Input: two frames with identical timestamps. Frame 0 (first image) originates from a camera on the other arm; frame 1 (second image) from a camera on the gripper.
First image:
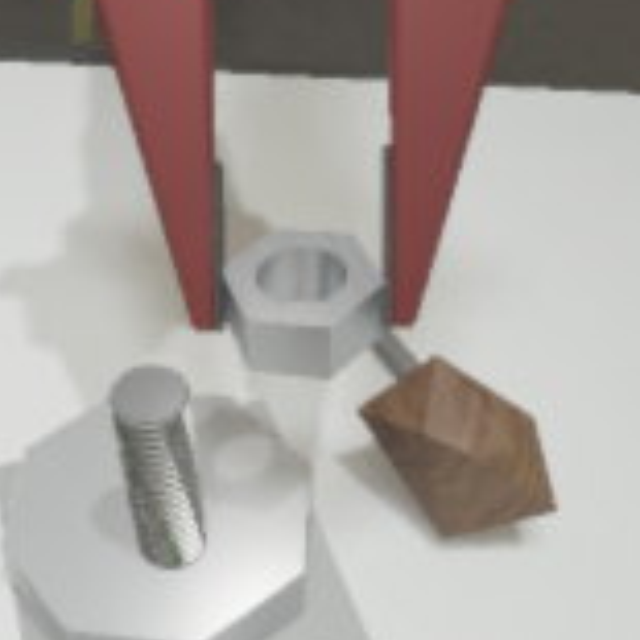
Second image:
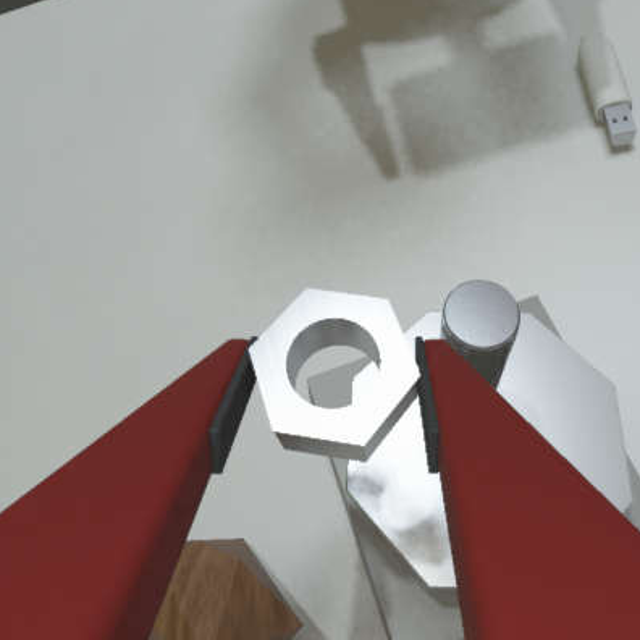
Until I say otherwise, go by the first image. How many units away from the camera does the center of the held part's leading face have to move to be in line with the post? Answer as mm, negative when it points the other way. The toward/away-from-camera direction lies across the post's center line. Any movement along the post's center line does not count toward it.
-12.1
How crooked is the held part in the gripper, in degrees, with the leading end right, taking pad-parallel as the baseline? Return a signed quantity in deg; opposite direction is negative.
-1
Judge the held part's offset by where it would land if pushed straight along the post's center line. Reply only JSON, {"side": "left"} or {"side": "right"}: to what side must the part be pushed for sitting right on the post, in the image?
{"side": "left"}
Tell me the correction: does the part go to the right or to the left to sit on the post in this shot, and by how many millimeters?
To the left, 29.7 millimeters
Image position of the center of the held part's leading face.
x=301, y=328
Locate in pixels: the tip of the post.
x=148, y=392
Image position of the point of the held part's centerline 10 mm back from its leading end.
x=301, y=290
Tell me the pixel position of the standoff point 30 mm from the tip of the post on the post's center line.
x=130, y=276
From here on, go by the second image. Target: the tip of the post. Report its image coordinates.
x=481, y=312
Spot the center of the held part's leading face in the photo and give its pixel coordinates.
x=338, y=386
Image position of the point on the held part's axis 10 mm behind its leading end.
x=334, y=368
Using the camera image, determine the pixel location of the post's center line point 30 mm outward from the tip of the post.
x=499, y=232
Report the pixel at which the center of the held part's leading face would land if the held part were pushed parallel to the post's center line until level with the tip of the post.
x=339, y=389
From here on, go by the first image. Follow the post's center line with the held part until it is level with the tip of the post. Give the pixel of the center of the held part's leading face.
x=301, y=334
